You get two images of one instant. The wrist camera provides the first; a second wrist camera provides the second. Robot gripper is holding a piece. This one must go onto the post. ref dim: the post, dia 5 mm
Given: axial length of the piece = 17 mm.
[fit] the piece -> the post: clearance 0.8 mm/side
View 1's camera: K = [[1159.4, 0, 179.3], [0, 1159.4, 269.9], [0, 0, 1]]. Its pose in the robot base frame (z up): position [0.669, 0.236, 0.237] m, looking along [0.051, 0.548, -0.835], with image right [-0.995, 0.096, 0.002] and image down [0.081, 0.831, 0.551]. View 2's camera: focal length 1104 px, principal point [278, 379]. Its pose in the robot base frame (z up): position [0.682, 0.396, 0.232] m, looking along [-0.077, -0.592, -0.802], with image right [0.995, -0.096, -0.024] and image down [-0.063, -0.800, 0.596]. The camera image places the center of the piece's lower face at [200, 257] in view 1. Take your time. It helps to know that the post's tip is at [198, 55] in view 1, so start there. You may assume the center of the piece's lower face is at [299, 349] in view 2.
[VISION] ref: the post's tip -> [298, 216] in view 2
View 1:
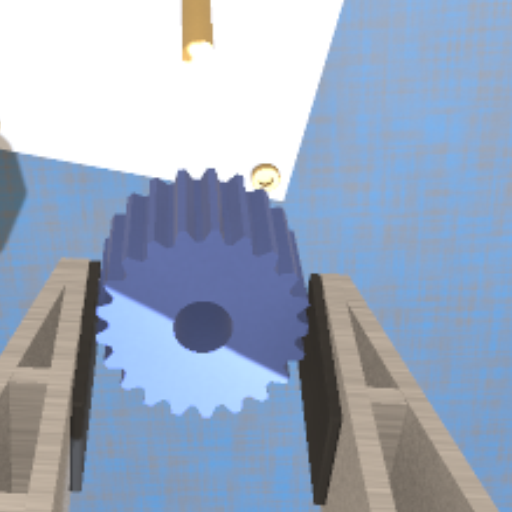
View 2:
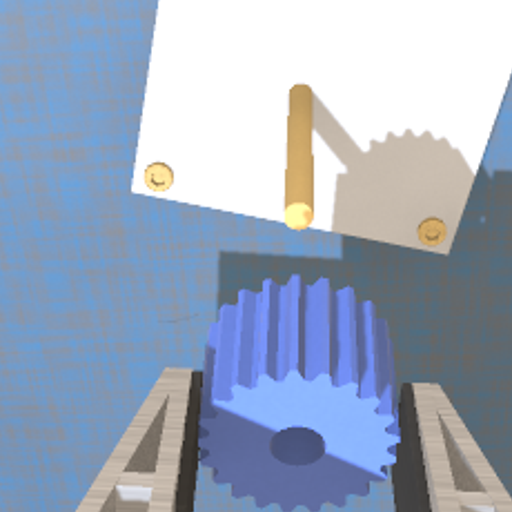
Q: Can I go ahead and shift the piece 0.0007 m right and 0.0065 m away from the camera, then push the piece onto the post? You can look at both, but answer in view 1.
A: Not yet. That move goes the wrong way. Tilt the piece's tail end 6 degrees away from the camera, pivoting on its leading end. Shift the piece 0.0007 m right and 0.0065 m toward the camera. Then push it straight on.
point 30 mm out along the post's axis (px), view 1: [201, 143]
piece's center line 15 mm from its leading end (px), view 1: [202, 316]
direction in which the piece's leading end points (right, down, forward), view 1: [0.00, -0.46, 0.89]
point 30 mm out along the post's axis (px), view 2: [296, 314]
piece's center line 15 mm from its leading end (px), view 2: [297, 432]
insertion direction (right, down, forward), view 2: [0.02, -0.60, 0.80]
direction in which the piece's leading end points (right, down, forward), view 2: [0.02, -0.68, 0.74]
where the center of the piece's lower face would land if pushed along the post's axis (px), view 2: [301, 181]
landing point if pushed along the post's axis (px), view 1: [195, 93]
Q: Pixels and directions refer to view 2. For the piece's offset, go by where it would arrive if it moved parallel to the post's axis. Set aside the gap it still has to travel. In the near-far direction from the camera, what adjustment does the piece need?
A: Move it farther from the camera.
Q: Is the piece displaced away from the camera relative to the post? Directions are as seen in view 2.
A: No
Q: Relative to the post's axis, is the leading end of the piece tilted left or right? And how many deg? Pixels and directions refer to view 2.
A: 0 degrees
